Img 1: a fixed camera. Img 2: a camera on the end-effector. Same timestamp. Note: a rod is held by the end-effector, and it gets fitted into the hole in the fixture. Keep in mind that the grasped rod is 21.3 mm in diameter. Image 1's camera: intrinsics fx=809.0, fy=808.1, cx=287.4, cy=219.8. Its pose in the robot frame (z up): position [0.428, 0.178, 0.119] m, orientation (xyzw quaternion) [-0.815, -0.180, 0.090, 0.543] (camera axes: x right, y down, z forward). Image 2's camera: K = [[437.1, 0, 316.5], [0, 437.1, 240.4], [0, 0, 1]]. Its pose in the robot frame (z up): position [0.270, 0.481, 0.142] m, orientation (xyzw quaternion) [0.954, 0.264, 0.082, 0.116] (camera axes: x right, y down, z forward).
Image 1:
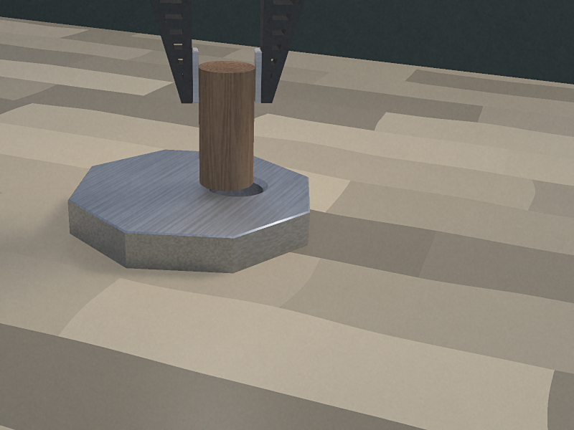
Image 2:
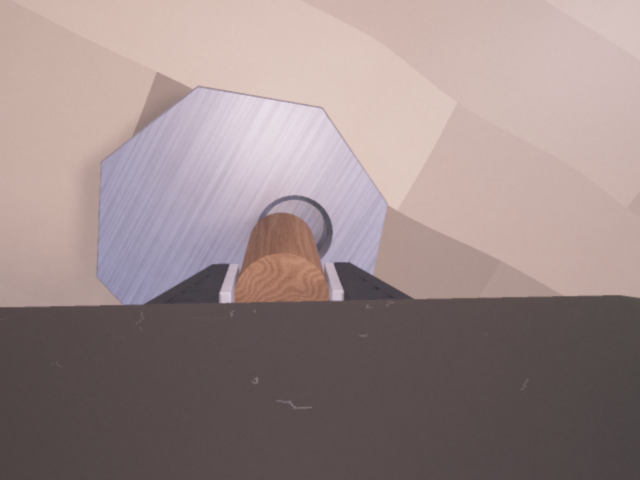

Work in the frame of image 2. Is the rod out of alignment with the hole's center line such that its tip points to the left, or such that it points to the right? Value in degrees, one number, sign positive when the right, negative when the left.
1
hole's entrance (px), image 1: (236, 185)
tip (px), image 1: (226, 181)
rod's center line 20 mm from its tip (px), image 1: (226, 133)
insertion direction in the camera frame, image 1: [-0.05, 0.92, 0.39]
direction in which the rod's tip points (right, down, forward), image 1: [-0.03, 0.92, 0.39]
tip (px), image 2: (281, 244)
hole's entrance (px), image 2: (294, 233)
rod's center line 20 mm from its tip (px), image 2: (282, 263)
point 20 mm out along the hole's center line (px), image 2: (297, 250)
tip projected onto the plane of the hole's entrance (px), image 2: (281, 242)
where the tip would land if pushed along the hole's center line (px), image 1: (226, 187)
